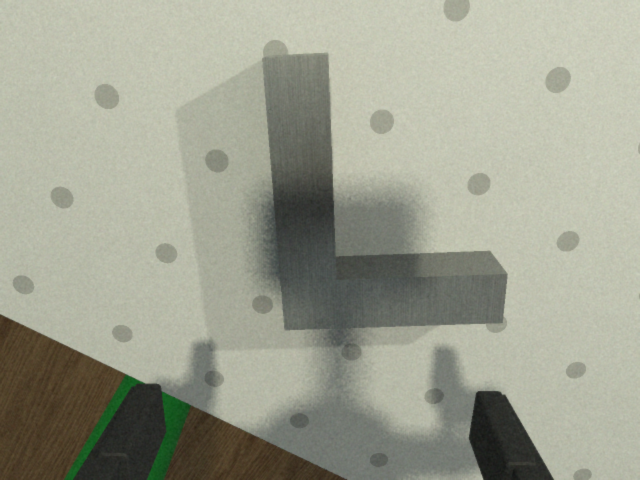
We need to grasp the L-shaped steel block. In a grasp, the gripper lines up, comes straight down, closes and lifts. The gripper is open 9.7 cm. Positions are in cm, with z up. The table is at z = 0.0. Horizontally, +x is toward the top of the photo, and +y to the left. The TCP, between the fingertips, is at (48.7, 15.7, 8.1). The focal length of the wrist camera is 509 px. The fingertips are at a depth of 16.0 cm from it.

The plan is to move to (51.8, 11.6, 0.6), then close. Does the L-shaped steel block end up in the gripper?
No
